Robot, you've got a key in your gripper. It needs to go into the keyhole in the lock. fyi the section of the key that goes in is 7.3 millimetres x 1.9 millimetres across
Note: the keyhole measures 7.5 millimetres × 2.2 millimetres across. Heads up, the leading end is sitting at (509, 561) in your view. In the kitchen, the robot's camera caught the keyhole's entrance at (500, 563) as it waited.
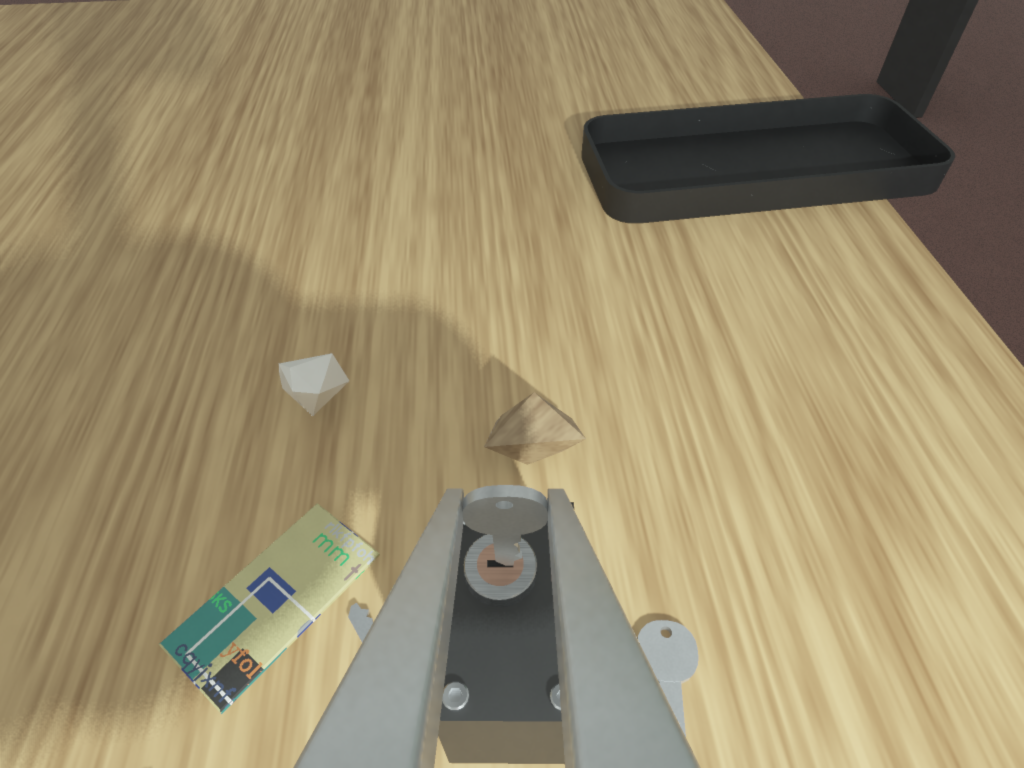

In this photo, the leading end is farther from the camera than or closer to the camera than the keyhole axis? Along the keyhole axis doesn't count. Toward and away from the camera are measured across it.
Closer
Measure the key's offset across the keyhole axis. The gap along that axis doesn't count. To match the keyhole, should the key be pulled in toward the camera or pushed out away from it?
Pushed out
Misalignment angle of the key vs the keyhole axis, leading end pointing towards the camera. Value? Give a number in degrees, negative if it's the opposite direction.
-3.4
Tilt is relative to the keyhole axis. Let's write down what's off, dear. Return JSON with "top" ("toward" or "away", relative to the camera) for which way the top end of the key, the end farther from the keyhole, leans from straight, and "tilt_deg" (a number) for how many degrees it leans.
{"top": "toward", "tilt_deg": 3.4}
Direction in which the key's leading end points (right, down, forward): [0.02, 0.61, 0.79]
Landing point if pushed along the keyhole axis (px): (509, 570)
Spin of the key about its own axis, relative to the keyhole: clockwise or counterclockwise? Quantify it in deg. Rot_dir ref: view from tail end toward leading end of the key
0.5° counterclockwise
